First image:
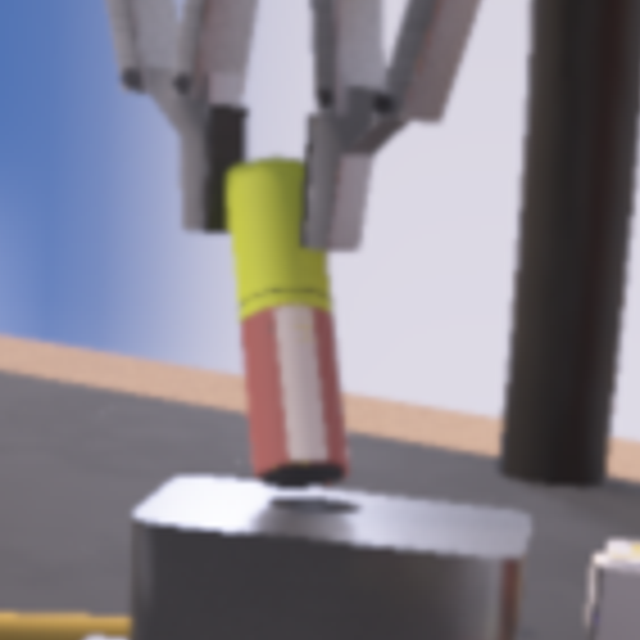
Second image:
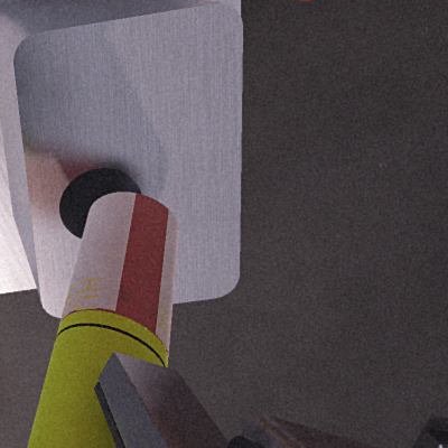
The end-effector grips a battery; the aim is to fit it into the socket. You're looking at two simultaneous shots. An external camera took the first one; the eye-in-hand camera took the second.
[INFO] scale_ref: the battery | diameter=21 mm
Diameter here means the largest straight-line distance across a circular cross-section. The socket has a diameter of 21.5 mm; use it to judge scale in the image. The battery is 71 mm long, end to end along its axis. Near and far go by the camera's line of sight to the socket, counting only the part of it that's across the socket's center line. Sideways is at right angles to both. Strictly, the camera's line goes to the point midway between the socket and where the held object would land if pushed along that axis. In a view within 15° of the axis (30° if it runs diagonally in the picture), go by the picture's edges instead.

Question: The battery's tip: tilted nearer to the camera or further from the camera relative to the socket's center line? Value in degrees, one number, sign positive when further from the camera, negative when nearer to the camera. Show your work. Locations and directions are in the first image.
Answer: If it were straight, the battery would be seen about 80° from end-on
It's seen about 108° from end-on
Its back end leans 108 - 80 = 28° further from the camera, so its tip points nearer to the camera
So: -28
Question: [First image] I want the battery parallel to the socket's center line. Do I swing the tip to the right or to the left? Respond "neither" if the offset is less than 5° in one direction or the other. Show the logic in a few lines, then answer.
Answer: Tip at (302, 476)
50 mm back along its center line: (281, 261)
If it were straight, that would be at (318, 241)
The difference has a component of 37.0 px to the left
At about 4.67 px/mm, that's 37.0 / 4.67 = 7.9 mm
Its back end leans asin(7.9 / 50) = 9° that way, so its tip points to the right
So: Left
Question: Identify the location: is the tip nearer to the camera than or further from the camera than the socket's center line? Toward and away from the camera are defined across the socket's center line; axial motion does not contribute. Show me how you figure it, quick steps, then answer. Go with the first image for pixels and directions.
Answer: The first image: tip at (302, 476), socket at (313, 504)
The second image: tip at (132, 223), socket at (100, 205)
Let g be the gap along the axis, d the offset away from the first image's camera, and s the offset to the right in the first image
s ≈ -2.8 mm
In the first image it looks 5.8 mm out along the axis: 0.98 g + 0.19 d = 5.8
In the second image it looks 4.1 mm across the axis (right is positive): -0.95 d + 0.3 s = 4.1
Solving: g = 6.9 mm, d = -5.2 mm
So: Nearer
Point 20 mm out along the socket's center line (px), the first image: (320, 414)
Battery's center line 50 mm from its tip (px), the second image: (98, 414)
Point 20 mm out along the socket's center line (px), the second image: (128, 248)
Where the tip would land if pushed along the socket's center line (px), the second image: (122, 209)
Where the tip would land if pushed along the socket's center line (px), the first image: (300, 507)
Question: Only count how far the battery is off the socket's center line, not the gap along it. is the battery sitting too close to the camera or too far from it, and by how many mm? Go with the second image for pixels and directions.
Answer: too far from the camera, 4.3 mm
